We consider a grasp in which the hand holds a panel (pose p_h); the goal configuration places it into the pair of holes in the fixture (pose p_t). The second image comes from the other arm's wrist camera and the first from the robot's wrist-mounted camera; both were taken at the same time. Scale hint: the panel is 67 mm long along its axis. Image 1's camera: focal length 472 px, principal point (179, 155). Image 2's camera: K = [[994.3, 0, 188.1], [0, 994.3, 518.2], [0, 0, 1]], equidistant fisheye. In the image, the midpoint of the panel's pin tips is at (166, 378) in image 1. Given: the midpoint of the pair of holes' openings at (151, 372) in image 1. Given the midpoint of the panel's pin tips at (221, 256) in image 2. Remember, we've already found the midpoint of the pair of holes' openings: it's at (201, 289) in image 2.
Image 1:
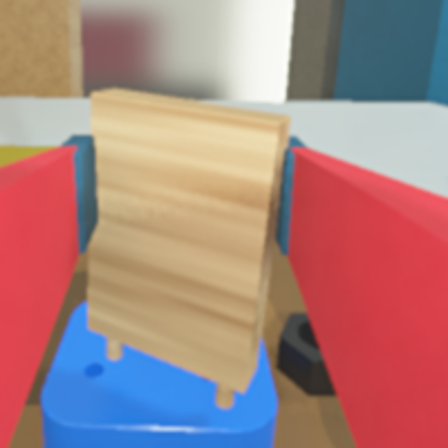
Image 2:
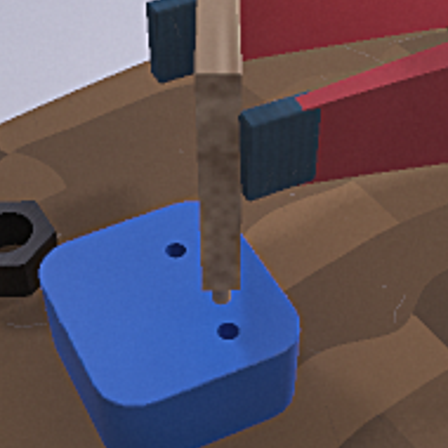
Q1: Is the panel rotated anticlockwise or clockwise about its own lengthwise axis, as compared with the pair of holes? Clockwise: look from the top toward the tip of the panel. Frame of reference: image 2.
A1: Clockwise

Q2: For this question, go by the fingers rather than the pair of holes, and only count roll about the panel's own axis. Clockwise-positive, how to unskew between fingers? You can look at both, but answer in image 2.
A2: -26.1°

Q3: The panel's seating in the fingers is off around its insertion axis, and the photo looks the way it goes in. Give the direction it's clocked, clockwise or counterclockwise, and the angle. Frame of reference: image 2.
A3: clockwise, 26.1°

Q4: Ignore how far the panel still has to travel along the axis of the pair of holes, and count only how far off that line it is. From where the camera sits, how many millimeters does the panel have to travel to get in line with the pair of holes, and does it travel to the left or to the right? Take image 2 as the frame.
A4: 5 mm, to the left

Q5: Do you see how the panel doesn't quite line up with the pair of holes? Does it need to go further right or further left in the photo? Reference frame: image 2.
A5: It needs to go further left.

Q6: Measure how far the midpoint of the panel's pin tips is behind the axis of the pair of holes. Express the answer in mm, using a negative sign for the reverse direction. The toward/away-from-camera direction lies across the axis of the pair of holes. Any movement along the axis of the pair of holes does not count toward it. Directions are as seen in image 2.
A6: +7

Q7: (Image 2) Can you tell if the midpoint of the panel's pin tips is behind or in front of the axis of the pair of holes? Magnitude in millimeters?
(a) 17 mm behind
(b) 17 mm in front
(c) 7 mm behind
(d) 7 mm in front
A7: c

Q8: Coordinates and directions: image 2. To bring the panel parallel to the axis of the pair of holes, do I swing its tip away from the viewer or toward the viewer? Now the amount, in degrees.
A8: 2.5° away

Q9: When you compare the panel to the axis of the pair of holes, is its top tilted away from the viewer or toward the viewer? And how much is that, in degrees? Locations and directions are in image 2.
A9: 2.5° away

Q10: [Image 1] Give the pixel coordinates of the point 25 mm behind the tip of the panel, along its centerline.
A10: (172, 287)

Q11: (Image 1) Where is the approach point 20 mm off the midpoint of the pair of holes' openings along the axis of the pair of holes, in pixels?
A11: (152, 304)

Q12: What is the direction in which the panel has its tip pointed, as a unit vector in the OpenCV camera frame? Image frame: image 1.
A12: [-0.07, 0.96, 0.28]

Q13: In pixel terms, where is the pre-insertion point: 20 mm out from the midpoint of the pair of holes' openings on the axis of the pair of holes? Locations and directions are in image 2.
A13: (199, 231)

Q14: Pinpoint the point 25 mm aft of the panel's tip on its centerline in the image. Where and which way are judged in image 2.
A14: (220, 178)

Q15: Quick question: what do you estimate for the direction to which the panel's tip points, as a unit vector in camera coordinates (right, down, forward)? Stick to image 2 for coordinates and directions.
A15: [0.03, 0.51, 0.86]

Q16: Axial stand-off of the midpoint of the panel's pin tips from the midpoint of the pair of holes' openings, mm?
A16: 5 mm

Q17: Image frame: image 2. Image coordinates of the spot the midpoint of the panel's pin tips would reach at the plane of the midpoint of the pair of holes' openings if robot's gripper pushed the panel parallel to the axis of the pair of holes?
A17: (221, 268)

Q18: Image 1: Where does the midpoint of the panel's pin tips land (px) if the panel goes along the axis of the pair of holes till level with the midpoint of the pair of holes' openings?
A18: (165, 394)
